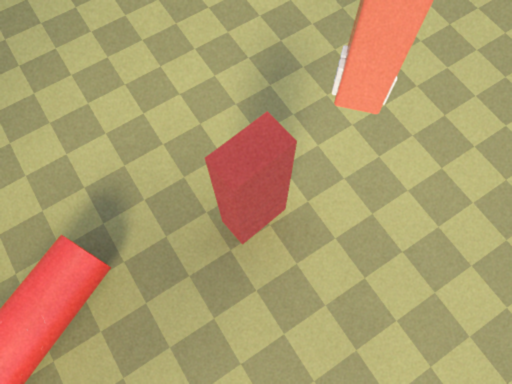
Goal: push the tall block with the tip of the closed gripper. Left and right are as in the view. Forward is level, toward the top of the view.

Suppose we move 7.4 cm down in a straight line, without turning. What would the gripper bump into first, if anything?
Nothing
